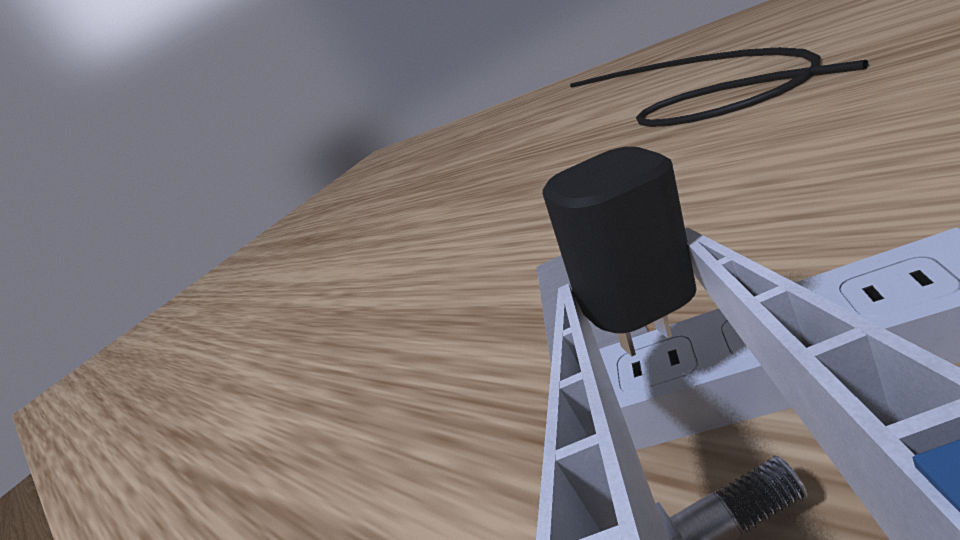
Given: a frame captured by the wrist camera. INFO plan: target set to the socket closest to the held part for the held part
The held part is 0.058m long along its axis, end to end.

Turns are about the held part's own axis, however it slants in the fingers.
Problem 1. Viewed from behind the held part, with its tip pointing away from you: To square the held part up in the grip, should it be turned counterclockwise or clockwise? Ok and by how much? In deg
17 deg clockwise
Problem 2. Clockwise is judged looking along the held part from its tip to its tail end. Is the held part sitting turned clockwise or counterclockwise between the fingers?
Clockwise
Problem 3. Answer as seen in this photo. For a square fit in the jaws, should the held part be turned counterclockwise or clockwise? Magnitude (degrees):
17 deg clockwise
